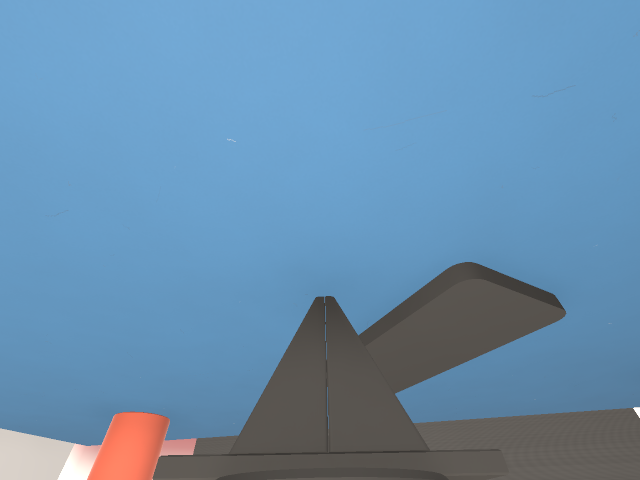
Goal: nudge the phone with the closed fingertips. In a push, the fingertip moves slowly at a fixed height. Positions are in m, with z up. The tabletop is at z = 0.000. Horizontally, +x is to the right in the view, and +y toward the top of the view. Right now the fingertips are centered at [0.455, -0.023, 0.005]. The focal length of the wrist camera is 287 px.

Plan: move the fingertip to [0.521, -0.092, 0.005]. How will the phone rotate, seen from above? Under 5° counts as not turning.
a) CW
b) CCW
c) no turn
c
